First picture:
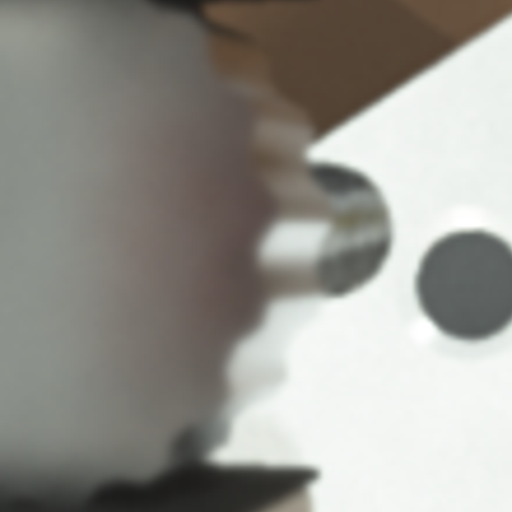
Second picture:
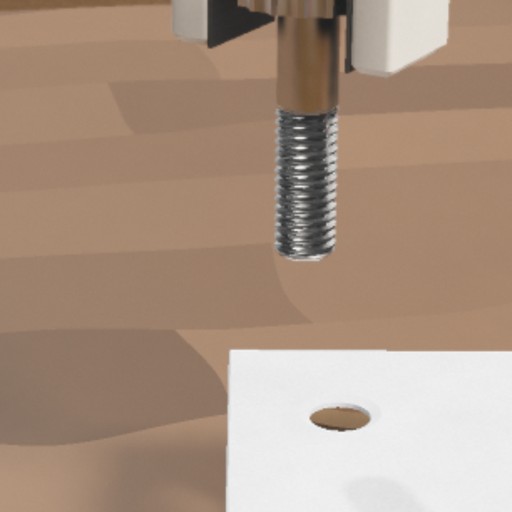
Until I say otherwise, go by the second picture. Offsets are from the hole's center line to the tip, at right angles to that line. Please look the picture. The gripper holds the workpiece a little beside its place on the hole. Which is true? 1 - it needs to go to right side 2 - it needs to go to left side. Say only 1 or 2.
1
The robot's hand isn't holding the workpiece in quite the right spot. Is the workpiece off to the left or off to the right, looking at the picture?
It's off to the left.
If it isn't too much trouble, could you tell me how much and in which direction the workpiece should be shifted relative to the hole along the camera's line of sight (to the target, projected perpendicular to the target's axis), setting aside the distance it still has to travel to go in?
1.9 mm away from the camera
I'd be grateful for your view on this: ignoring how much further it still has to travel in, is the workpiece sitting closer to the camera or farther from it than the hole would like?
closer
